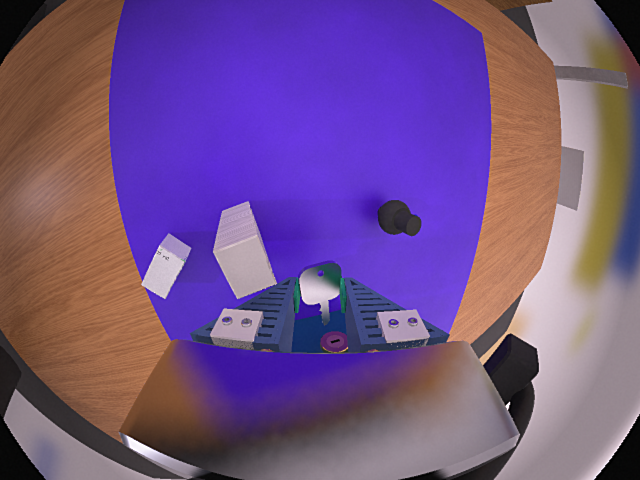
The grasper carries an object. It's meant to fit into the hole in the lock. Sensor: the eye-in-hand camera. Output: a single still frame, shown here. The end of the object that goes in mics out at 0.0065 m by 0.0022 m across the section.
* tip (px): (325, 323)
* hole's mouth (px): (335, 341)
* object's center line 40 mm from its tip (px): (319, 274)
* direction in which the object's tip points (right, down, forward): [0.08, 0.91, 0.40]
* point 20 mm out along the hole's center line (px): (336, 320)
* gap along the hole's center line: 1.58 cm
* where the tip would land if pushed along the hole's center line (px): (324, 339)
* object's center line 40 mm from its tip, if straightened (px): (326, 272)
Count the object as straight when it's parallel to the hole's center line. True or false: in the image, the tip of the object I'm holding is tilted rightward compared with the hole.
True
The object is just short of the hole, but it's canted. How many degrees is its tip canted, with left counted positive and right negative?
-5°
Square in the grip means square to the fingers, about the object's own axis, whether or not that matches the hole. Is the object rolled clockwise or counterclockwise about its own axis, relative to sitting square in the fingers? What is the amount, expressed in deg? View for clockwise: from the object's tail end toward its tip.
Unclear from this view: probably between 9° clockwise and 27° counterclockwise. A closer look or another angle would help.
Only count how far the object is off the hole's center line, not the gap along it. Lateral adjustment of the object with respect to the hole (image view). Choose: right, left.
Right
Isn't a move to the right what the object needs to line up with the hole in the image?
Yes
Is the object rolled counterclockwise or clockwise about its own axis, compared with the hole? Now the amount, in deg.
Unclear from this view: probably between 25° clockwise and 11° counterclockwise. I'd look again from closer, or from another side.
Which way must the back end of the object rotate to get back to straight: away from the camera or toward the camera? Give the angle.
Away from the camera, 2°
